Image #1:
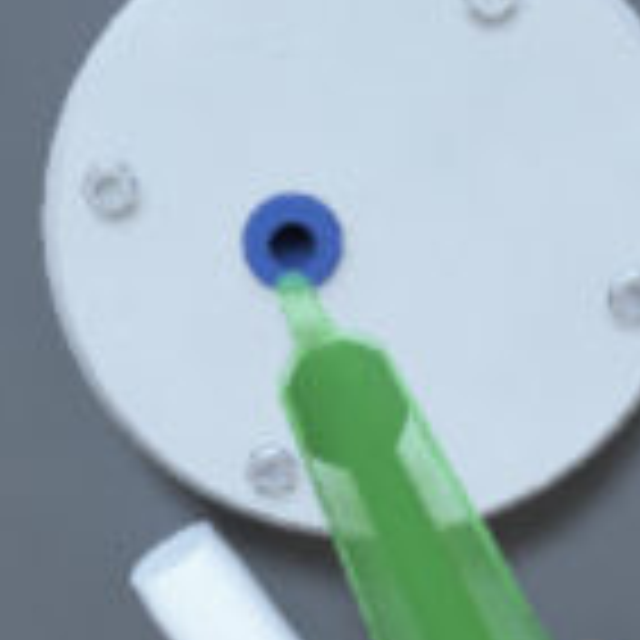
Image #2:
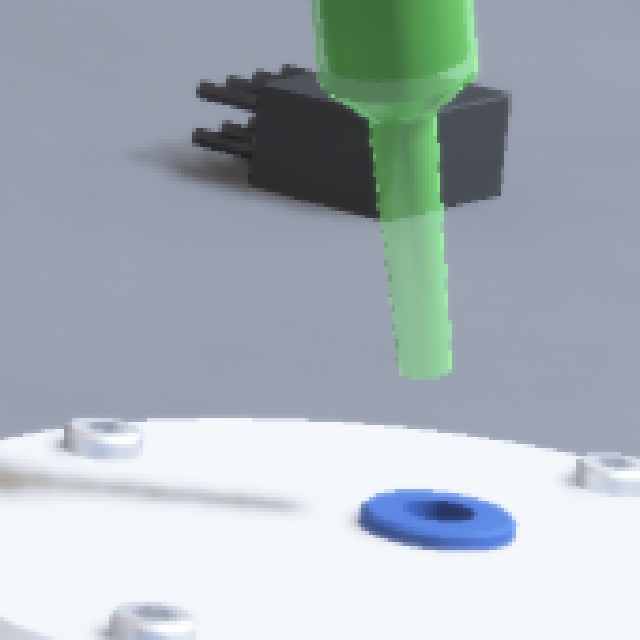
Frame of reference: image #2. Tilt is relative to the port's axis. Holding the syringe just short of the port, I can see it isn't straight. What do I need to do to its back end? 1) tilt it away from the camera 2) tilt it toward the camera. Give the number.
1

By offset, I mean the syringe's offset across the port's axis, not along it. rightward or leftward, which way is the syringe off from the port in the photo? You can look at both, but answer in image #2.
leftward

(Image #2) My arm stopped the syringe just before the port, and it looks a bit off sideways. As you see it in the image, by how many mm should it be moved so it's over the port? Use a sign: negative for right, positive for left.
-2.2 mm

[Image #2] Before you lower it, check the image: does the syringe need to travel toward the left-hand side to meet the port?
No

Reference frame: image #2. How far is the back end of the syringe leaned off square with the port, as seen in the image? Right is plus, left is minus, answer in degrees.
-11°

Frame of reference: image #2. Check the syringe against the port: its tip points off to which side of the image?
Right

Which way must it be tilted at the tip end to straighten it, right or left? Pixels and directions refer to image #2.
left
